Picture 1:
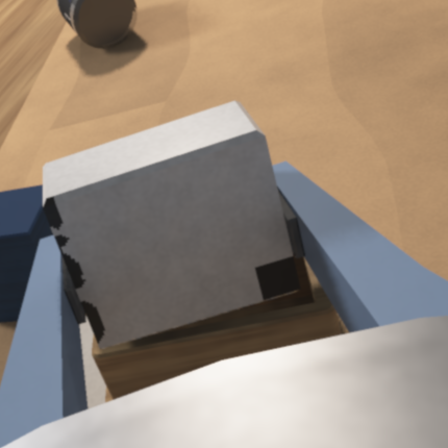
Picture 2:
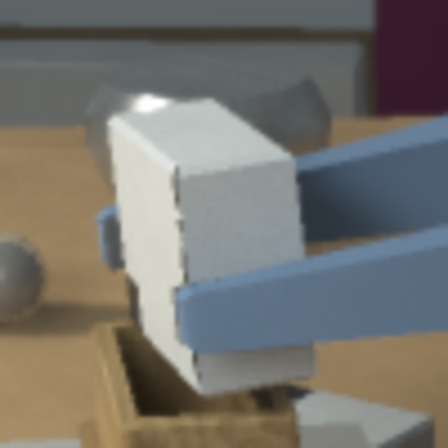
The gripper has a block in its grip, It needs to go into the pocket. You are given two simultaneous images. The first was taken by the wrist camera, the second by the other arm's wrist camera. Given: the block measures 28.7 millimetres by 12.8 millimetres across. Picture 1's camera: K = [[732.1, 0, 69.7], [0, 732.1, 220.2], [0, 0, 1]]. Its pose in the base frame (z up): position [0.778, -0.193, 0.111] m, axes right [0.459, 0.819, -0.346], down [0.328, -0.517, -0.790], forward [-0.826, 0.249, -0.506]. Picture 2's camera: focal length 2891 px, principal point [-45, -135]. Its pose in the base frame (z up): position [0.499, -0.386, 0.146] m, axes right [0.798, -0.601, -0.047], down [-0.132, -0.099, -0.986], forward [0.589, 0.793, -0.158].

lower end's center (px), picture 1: [191, 298]
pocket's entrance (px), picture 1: [203, 291]
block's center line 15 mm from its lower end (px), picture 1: [164, 211]
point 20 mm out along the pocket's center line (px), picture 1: [166, 182]
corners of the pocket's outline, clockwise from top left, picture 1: [110, 281], [299, 239], [316, 302], [105, 344]
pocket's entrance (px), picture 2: [190, 366]
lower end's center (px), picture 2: [221, 352]
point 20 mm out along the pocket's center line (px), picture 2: [183, 190]
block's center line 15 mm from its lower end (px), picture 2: [206, 220]
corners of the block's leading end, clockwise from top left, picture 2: [140, 327], [234, 310], [308, 379], [206, 398]
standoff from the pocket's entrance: 1.9 mm
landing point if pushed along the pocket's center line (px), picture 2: [221, 369]
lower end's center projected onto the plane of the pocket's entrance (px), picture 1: [194, 307]
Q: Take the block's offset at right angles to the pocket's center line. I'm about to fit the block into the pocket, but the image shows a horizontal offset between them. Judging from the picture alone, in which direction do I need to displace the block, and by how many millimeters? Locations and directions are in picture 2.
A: Left, 3.5 mm.
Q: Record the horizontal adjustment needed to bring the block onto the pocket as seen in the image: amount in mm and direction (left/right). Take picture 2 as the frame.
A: 3.5 mm left
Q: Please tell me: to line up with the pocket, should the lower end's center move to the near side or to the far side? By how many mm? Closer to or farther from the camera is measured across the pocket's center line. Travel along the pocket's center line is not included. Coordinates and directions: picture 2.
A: 1.2 mm to the far side
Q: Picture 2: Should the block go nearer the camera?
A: No
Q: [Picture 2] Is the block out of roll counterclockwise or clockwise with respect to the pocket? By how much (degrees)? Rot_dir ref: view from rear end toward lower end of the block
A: 9 deg counterclockwise
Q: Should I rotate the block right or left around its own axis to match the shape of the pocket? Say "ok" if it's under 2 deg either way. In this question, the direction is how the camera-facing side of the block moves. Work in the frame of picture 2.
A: left
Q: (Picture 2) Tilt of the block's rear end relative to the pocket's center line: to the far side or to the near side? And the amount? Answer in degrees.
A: 0 deg
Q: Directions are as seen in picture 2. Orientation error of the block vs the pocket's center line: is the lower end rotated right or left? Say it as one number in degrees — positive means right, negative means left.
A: 4
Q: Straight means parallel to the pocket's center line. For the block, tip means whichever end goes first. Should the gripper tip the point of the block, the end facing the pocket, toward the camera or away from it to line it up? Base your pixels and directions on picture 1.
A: Away from it
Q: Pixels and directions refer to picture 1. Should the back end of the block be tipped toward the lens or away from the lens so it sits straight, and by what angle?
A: Toward the lens, 4°
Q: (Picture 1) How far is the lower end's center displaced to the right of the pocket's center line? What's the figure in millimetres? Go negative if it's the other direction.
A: -2.1
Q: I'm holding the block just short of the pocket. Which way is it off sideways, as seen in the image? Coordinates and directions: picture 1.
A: Left.
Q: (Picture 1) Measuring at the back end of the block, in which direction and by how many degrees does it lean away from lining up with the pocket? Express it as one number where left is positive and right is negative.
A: -2°
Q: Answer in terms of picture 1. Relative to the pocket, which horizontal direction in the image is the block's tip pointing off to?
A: Left
